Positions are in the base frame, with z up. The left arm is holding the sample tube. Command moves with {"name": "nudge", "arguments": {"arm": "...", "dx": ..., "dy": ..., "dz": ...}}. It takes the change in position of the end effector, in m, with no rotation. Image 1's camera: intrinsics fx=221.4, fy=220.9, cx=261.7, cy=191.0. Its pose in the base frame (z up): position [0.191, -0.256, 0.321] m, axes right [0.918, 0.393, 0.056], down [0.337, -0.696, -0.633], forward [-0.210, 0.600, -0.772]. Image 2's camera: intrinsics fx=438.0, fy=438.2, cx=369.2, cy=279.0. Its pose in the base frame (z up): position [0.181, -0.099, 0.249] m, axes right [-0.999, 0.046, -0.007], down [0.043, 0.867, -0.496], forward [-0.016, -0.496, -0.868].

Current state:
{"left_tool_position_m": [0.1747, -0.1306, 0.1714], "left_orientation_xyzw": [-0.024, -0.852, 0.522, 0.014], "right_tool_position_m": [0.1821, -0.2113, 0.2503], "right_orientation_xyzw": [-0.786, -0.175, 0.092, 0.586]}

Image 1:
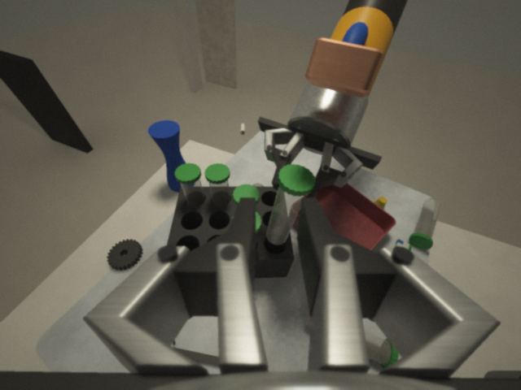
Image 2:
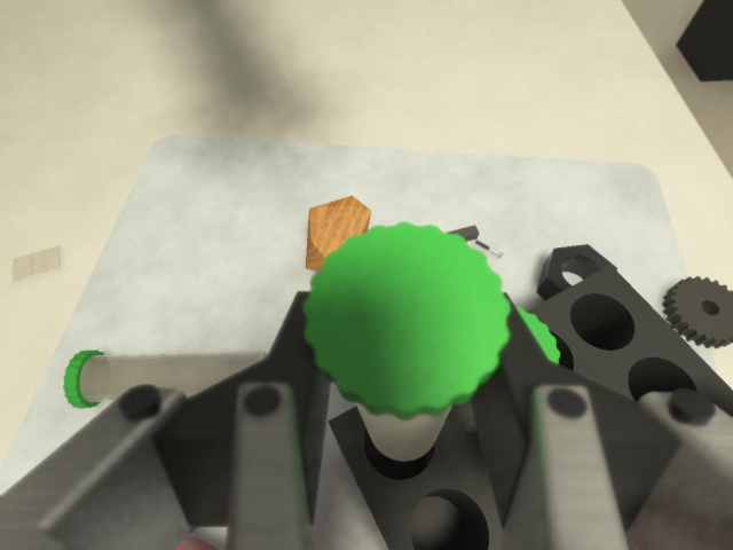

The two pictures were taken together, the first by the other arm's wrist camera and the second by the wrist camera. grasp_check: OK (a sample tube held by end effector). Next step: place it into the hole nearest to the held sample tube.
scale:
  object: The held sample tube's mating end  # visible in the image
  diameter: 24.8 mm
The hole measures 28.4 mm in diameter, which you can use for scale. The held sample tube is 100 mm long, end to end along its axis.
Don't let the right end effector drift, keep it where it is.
{"name": "nudge", "arguments": {"arm": "right", "dx": 0.0000, "dy": 0.0000, "dz": 0.0000}}
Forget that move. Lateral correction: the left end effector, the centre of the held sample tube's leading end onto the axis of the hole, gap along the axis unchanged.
{"name": "nudge", "arguments": {"arm": "left", "dx": 0.0003, "dy": 0.0018, "dz": 0.0000}}
